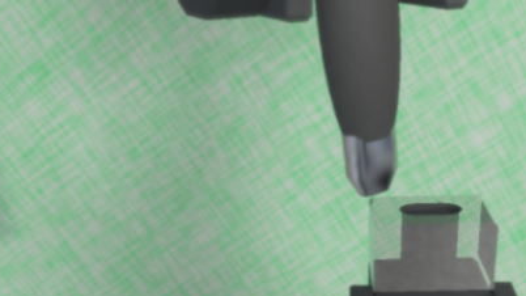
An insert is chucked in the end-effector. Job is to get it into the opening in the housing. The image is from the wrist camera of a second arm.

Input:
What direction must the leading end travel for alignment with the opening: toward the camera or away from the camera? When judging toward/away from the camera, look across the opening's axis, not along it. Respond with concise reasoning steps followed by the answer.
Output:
Leading end at [374, 190], opening at [430, 209]
Gap along the axis ≈ 1.6 mm
Pushed straight in, it lands at [373, 204]
Its miss has a component of 3.9 px away from the camera
Scale that way ≈ 2.87 px/mm
Offset = 3.9 / 2.87 = 1.4 mm
So: toward
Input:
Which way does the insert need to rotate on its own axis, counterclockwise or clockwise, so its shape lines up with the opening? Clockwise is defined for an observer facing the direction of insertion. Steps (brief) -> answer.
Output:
Across its leading end, its midline runs from [359, 195] to [388, 185]
Matched to the opening, that would run from [357, 192] to [390, 188]
So it's rolled about 27° counterclockwise
So: clockwise
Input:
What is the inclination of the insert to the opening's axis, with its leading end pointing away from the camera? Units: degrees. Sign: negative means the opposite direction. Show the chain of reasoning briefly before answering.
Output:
If it were straight, the insert would be seen about 73° from end-on
It's seen about 66° from end-on
Its tail end leans 73 - 66 = 7° toward the camera, so its leading end points away from the camera
So: 7
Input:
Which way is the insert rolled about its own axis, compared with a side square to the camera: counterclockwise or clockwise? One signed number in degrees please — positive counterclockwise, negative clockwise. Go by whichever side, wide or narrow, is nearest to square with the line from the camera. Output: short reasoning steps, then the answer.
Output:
Across its leading end, its midline runs from [359, 195] to [388, 185]
Square to the camera, that would run from [357, 192] to [390, 188]
So it's rolled about 28° counterclockwise
So: 28
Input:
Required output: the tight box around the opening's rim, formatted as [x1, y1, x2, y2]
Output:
[401, 203, 459, 214]
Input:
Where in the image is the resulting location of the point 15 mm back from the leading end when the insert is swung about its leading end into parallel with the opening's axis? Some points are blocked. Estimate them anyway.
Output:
[375, 41]
